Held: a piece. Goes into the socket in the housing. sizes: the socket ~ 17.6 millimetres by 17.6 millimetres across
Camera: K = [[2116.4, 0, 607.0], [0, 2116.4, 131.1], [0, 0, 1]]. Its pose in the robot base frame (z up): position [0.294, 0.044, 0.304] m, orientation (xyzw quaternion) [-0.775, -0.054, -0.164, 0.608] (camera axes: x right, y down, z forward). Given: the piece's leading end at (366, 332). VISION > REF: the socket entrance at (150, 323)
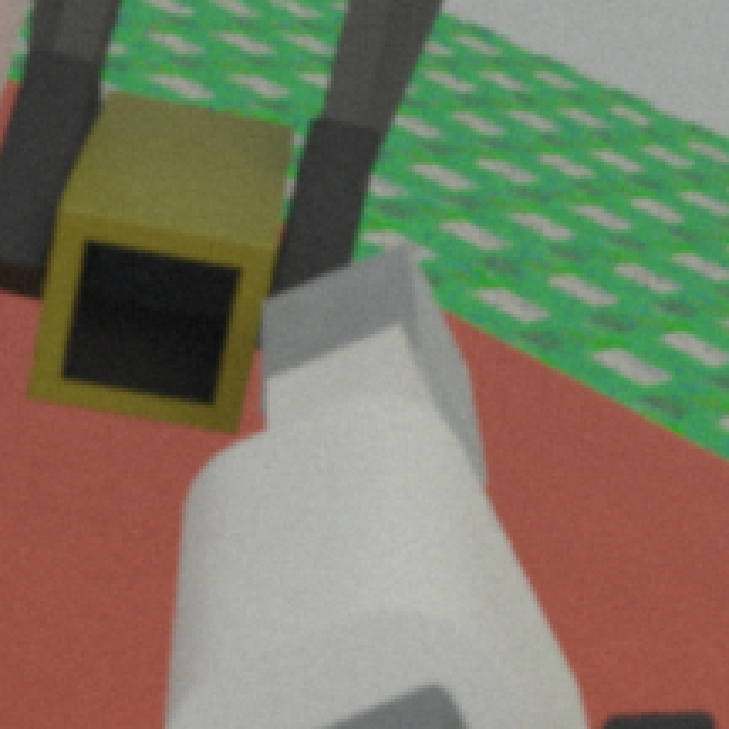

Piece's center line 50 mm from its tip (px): (385, 570)
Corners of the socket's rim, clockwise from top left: (84, 237), (242, 267), (214, 407), (58, 379)
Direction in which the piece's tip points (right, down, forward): [-0.14, -0.34, 0.93]
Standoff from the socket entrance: 2.5 mm
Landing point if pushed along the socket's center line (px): (366, 323)
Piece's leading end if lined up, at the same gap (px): (147, 333)

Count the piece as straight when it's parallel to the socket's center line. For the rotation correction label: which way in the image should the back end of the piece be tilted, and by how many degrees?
Left, 3°

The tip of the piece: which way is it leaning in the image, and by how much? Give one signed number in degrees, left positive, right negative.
3°

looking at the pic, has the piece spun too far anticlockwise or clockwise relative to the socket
anticlockwise

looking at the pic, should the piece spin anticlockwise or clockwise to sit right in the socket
clockwise

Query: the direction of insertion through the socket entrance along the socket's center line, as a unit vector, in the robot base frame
[0.00, 1.00, 0.08]

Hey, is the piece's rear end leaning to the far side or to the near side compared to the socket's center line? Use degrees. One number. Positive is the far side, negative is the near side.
1

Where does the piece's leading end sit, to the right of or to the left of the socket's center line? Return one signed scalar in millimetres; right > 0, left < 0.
24.0

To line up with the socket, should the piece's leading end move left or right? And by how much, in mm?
Left, 24.0 mm

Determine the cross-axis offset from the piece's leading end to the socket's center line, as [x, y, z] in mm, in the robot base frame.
[-23.2, 0.5, -7.1]

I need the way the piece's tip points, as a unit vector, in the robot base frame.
[-0.05, 1.00, 0.08]
